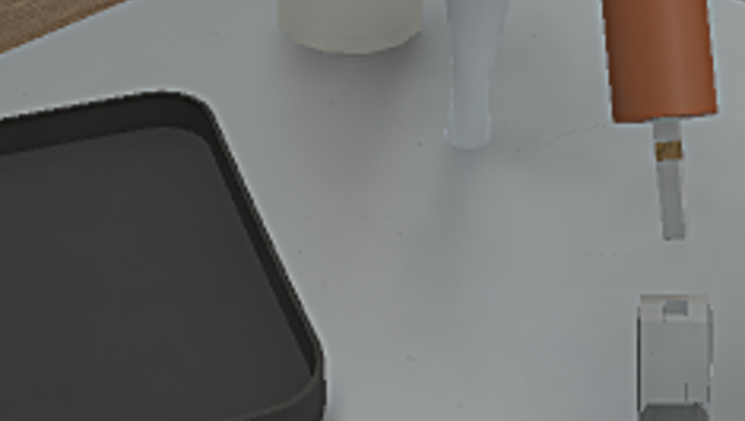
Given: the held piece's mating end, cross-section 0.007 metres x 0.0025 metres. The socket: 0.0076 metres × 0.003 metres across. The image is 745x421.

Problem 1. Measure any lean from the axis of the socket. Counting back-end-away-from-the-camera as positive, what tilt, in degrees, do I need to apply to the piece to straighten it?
-9 degrees
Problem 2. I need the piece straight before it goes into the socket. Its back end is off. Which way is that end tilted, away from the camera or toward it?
Away from the camera.
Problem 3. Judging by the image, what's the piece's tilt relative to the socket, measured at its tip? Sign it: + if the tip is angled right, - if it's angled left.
6°
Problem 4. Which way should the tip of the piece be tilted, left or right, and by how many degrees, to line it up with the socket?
Left, 6 degrees
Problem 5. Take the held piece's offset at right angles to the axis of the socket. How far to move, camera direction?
13.5 mm away from the camera.
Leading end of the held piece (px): x=677, y=237
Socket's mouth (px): x=675, y=307
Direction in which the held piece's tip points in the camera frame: [0.10, 1.00, 0.02]
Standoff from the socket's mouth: 11.9 mm
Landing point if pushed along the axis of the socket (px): x=676, y=336
